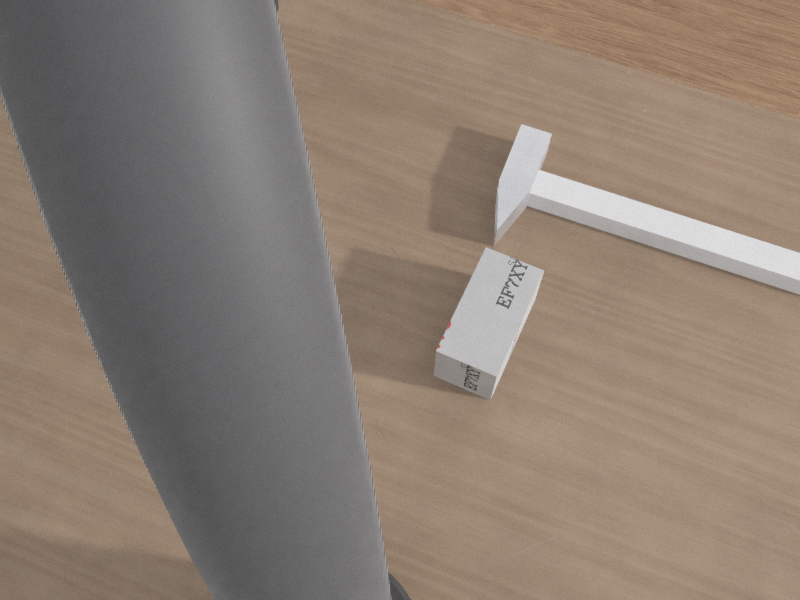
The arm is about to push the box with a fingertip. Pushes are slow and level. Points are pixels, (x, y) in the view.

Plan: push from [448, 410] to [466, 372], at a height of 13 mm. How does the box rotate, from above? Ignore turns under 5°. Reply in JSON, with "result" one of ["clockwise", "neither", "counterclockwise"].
{"result": "neither"}
